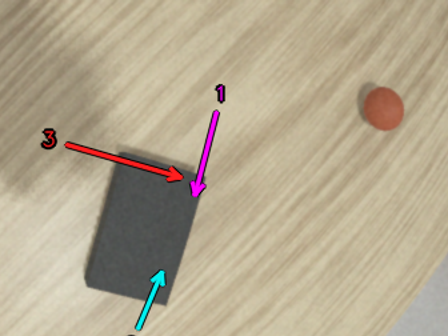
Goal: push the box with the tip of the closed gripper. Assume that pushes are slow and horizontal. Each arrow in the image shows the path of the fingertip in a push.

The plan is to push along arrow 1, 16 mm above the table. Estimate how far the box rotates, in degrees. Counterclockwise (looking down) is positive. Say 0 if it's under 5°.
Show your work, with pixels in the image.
The push goes from (216, 112) to (195, 194).
In the image, it goes mostly down.
The center of mass is at (143, 229).
The push's line passes right of the center of mass.
Pushing down, right of the center of mass, turns it clockwise.
Answer: -11
